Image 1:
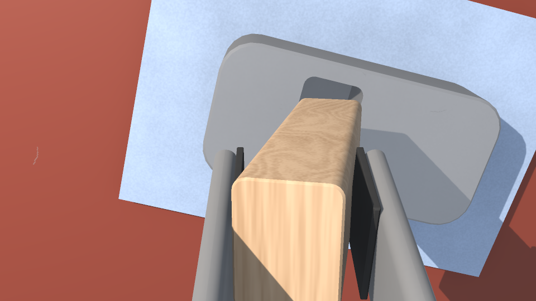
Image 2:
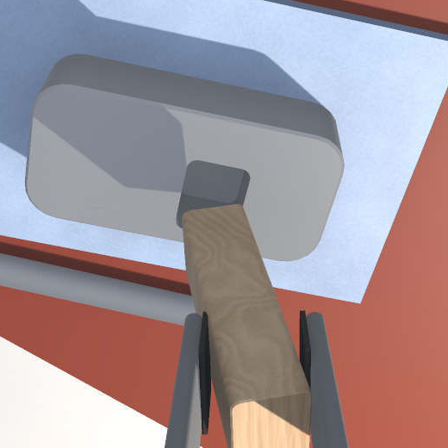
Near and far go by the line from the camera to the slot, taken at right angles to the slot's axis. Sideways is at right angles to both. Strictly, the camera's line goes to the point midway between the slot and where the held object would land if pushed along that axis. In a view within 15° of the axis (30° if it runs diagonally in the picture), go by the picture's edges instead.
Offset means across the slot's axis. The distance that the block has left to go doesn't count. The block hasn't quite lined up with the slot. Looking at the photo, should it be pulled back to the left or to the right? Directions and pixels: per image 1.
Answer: It should be pulled back to the right.

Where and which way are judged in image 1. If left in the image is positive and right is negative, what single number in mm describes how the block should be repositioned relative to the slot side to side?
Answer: -1.2 mm

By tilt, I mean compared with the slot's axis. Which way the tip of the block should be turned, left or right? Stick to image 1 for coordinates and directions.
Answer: It should be turned to the left.

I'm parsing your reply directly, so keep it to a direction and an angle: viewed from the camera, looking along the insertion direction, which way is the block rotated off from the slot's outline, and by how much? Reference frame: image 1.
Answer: counterclockwise 14°

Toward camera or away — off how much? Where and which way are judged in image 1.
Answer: 0.7 mm toward the camera.

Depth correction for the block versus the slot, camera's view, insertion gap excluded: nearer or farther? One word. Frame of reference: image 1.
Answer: farther

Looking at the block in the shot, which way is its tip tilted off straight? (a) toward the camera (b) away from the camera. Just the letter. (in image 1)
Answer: b

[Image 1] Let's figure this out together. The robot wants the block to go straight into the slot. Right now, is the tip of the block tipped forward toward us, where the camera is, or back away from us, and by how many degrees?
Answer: Back away from us, 8 degrees.
